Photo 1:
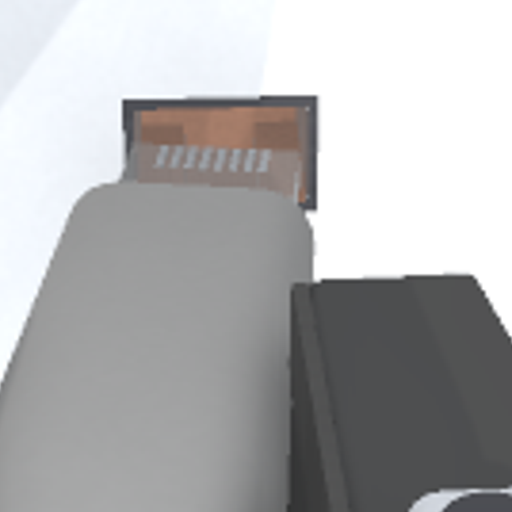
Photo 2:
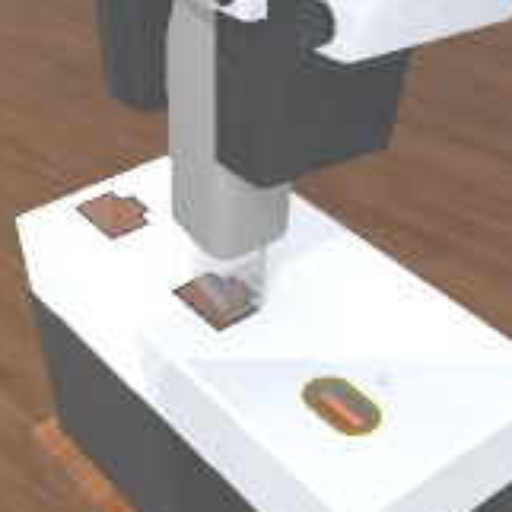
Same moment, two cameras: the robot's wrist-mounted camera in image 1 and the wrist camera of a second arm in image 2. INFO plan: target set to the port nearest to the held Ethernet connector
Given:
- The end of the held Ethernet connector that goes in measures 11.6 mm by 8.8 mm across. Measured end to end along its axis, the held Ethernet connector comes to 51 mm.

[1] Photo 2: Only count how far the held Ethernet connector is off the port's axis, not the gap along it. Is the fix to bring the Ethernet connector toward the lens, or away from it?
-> Toward the lens, 0.9 mm.

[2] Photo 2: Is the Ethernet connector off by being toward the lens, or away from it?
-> Away from the lens, 0.9 mm.

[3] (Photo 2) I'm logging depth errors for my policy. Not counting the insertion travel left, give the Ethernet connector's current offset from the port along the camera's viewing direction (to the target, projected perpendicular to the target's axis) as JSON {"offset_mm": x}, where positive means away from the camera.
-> {"offset_mm": 0.9}

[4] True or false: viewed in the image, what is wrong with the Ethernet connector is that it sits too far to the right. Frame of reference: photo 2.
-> True

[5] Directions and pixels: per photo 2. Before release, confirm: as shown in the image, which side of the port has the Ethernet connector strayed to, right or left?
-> Right

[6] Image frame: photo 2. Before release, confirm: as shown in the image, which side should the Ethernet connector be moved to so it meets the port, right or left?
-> Left

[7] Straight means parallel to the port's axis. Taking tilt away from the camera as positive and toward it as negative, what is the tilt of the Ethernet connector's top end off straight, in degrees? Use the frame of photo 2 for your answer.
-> -6°

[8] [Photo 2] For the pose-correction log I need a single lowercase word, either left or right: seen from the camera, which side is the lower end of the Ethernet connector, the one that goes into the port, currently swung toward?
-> left

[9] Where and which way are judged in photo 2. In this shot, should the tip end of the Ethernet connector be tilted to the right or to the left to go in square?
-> It should be tilted to the right.

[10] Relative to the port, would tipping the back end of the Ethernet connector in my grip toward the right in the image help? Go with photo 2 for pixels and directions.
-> No
